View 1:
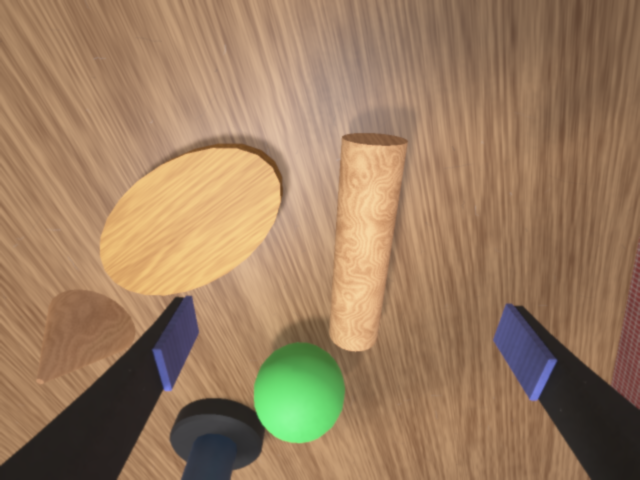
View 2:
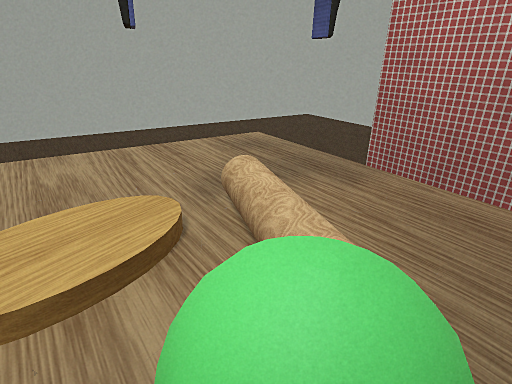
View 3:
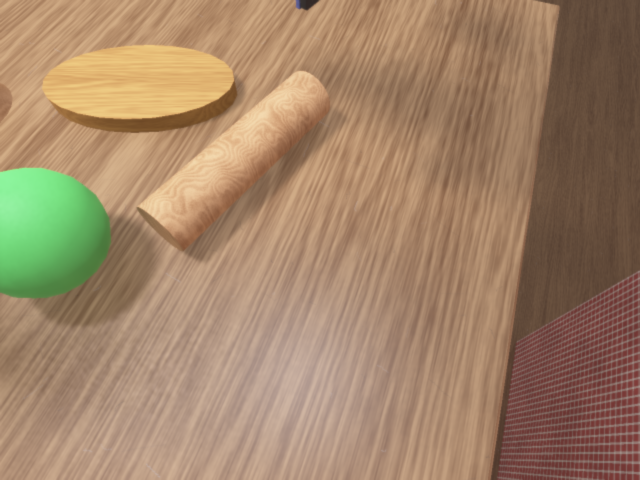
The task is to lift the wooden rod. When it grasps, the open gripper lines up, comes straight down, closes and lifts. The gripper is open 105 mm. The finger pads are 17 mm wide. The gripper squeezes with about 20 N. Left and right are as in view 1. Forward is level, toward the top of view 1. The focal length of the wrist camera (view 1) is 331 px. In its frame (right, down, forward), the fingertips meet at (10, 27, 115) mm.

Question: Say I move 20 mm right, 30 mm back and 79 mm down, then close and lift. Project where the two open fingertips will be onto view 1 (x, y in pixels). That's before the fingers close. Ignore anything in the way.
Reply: (283, 265) and (458, 270)

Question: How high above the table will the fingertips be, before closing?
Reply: 41 mm

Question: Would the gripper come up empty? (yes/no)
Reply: yes
